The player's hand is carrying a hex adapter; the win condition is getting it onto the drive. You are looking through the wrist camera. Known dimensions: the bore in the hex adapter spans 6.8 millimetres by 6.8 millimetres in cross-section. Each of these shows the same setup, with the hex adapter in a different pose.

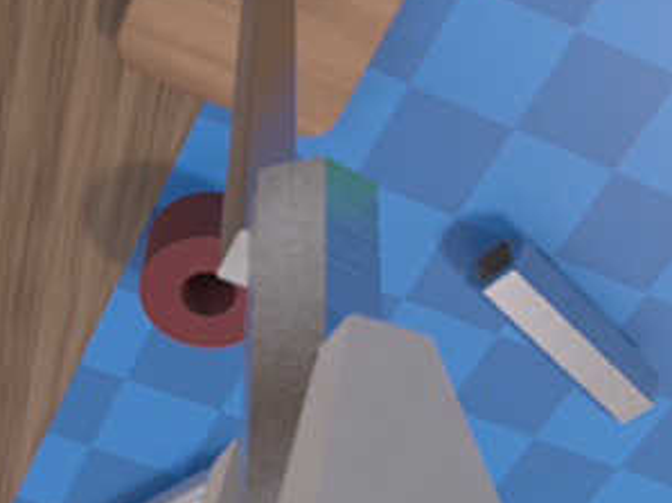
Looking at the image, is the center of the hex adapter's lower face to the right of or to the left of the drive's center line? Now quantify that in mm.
5 mm right
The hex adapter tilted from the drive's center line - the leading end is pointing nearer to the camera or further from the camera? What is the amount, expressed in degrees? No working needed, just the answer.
19° nearer
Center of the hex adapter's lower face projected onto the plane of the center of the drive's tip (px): (312, 183)

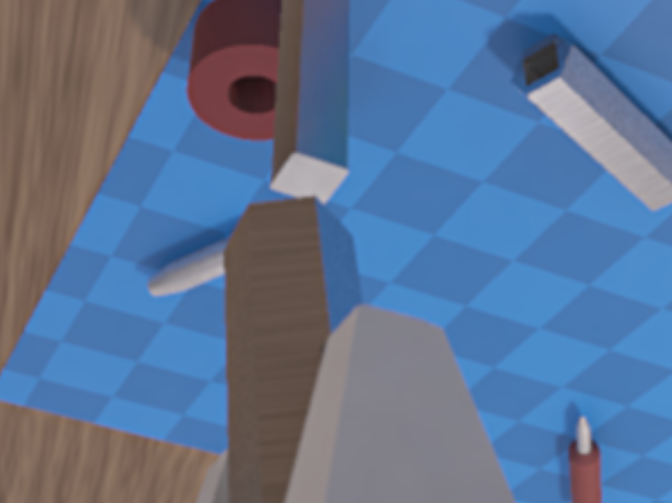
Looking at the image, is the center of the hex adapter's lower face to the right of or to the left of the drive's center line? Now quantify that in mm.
2 mm left
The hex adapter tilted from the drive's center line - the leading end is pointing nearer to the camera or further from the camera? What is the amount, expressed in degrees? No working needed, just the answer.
12° further
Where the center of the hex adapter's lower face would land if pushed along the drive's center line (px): (291, 173)

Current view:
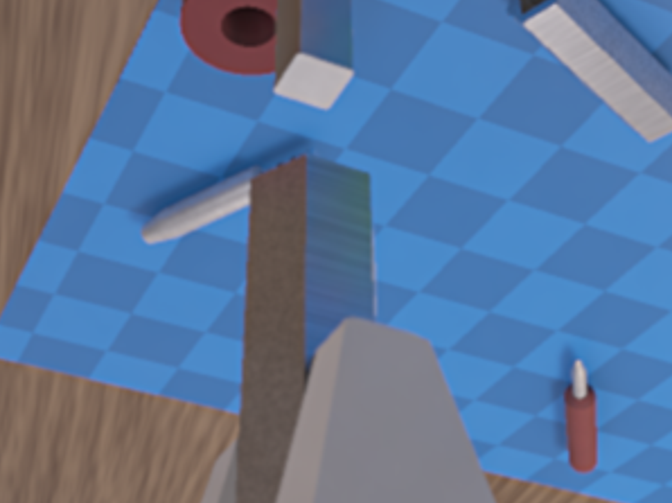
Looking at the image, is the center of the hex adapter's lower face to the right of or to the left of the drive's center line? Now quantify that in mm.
0 mm
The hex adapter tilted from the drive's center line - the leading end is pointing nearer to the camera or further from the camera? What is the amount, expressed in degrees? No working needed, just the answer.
0°
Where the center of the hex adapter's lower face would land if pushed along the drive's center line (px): (313, 82)

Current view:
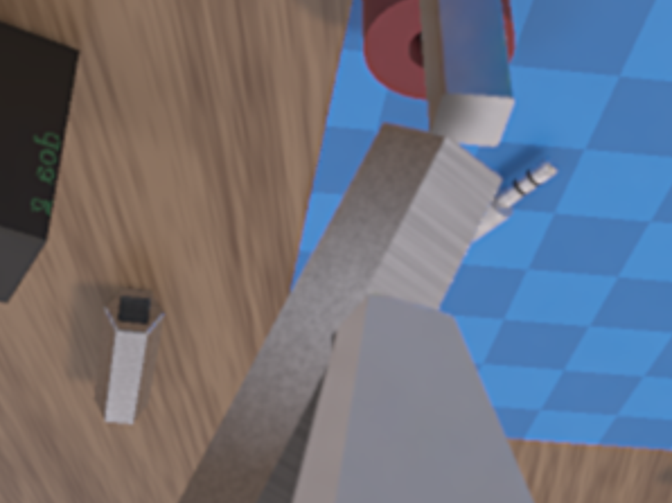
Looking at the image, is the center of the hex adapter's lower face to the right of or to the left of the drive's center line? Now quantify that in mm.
3 mm left
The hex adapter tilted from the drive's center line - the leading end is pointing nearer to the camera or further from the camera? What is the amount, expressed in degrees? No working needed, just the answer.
15° nearer
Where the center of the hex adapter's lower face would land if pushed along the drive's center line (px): (436, 129)

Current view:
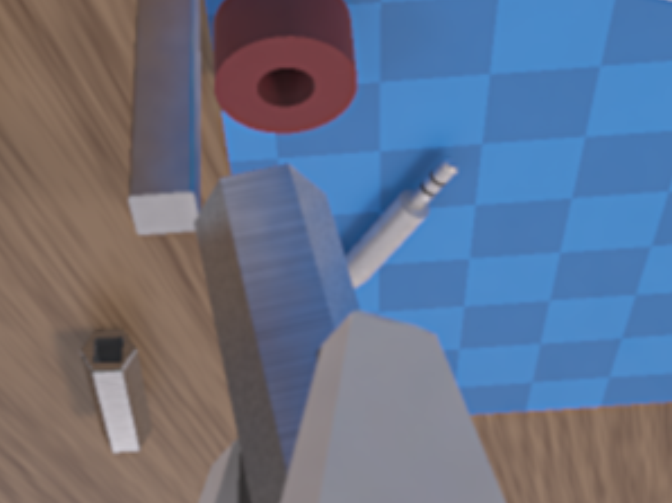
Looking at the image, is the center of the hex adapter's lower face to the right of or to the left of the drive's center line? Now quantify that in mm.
9 mm right
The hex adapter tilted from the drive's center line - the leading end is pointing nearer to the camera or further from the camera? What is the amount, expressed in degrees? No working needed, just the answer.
2° further
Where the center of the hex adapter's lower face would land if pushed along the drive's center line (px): (259, 196)

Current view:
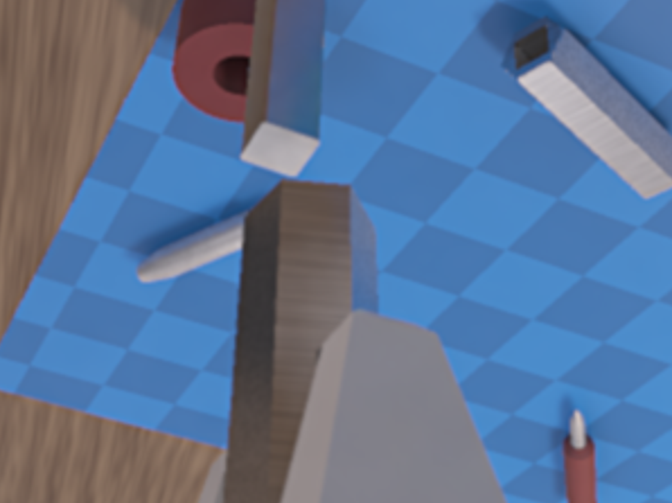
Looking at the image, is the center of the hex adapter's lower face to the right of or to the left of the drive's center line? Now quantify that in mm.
3 mm right
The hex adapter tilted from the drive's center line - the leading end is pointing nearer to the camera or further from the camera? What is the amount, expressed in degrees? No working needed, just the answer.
7° further
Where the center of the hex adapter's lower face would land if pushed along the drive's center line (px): (313, 152)
